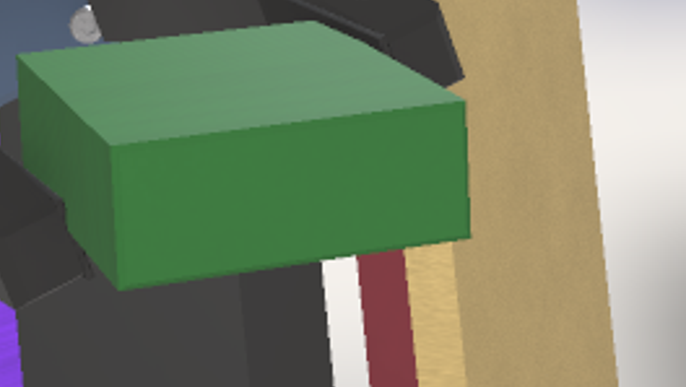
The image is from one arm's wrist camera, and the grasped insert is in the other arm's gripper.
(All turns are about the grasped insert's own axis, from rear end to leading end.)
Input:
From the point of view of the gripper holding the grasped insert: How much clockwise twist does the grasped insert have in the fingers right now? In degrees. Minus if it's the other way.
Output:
-19
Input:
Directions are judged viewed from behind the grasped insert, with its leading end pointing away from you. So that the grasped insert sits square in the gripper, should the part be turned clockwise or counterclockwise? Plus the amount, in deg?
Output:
clockwise, 19°
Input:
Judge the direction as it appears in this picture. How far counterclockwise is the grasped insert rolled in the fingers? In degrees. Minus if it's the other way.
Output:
-19
